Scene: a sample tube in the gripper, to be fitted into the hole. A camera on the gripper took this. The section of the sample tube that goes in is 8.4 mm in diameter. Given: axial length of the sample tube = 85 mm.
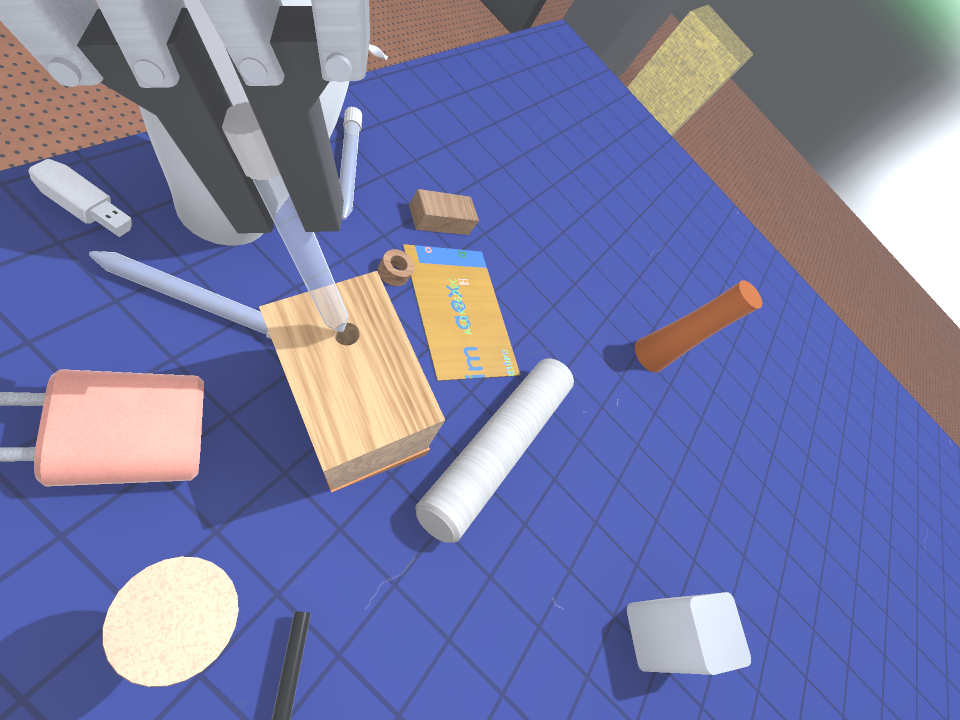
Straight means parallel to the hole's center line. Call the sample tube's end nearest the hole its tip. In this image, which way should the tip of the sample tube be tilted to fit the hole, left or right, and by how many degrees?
Left, 11 degrees

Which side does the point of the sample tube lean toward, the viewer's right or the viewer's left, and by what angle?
The viewer's right, 11°

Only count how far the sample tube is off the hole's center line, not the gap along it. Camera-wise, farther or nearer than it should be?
Farther

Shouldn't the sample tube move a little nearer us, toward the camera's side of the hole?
Yes

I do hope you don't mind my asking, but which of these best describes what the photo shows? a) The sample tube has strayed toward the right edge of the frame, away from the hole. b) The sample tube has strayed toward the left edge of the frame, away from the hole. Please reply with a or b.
b

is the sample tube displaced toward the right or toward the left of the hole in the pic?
toward the left

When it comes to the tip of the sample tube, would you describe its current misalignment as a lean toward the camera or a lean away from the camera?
Toward
